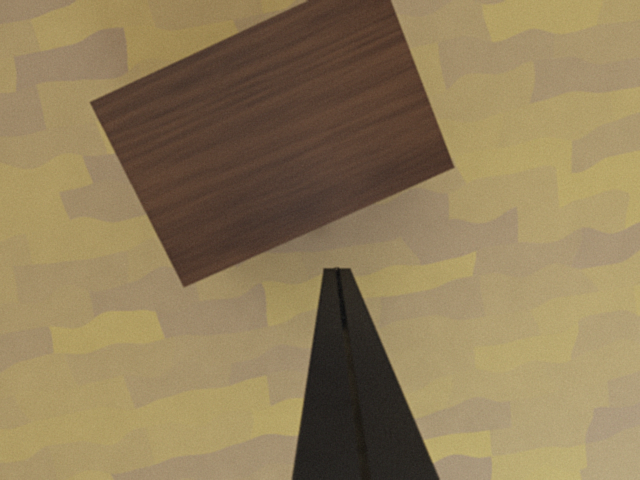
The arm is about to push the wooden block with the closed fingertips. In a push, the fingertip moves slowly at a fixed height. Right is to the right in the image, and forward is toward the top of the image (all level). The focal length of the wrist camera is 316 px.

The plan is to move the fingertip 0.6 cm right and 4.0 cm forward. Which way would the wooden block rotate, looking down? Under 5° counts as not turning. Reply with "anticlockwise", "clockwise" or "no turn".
anticlockwise

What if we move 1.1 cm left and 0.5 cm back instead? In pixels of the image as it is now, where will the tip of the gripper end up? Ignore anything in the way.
(310, 284)
